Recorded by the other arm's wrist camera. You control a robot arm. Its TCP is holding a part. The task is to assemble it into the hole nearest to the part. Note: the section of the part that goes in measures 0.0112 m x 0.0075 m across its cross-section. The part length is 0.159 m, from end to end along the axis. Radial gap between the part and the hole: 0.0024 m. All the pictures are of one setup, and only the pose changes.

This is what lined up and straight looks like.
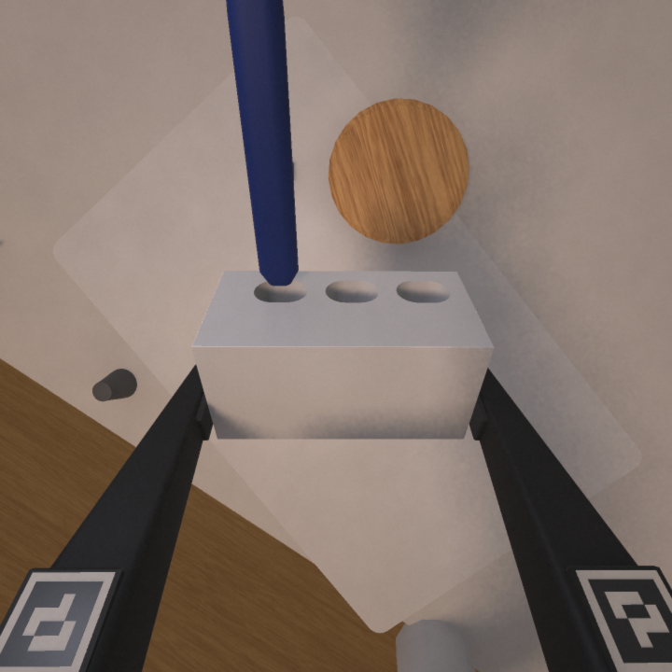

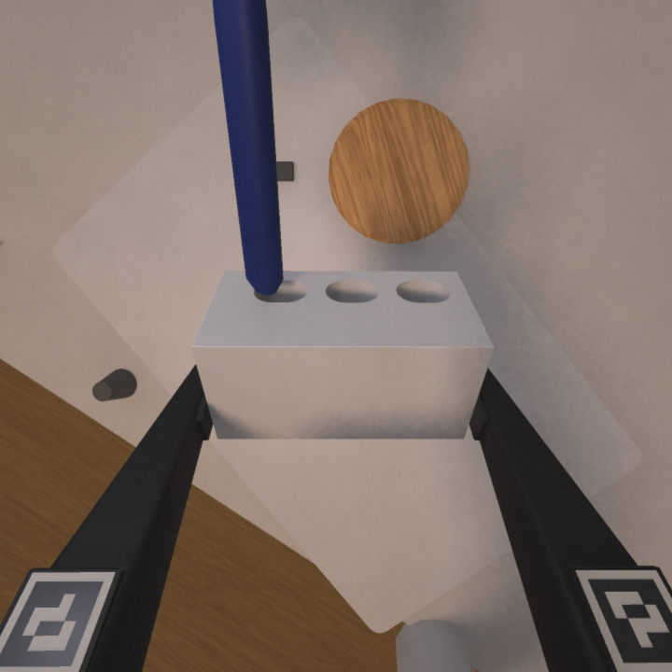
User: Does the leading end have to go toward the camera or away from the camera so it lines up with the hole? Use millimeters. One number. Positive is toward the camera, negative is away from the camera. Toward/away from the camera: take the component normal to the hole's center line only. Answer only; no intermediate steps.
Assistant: -2.5
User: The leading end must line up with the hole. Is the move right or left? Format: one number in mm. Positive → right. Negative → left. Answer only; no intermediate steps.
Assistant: 4.3
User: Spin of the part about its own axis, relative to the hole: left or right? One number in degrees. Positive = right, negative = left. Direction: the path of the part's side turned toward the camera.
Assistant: -30
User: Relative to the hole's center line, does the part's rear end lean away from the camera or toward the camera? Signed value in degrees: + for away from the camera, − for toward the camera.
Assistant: 2
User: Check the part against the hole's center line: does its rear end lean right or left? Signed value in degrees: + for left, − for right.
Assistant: -1
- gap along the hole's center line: 2.3 mm

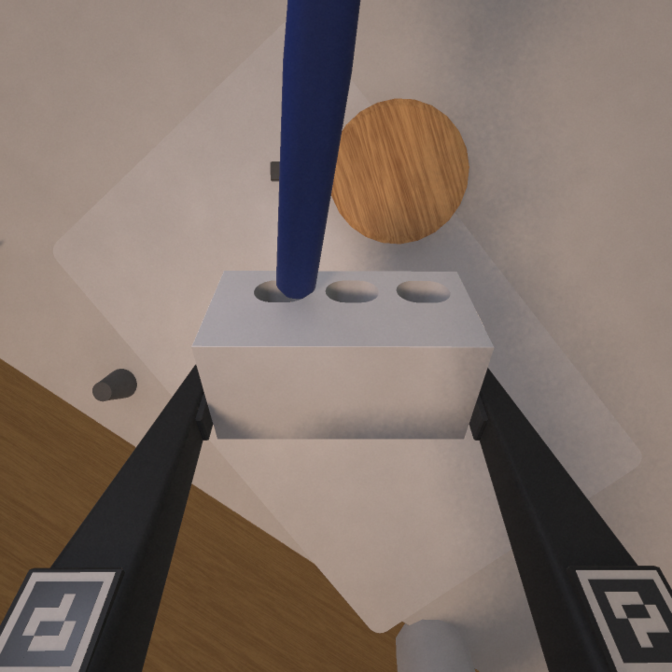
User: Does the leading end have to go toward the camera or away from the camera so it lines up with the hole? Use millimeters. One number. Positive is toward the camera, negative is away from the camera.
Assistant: -3.1
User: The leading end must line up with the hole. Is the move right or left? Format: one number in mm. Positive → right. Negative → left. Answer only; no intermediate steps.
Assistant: -4.1
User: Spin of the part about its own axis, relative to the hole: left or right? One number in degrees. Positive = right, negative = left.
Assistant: -1
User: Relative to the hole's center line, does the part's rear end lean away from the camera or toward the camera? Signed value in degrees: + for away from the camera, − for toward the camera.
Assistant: -21
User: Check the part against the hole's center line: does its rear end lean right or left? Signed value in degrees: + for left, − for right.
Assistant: -5
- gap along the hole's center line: 1.2 mm
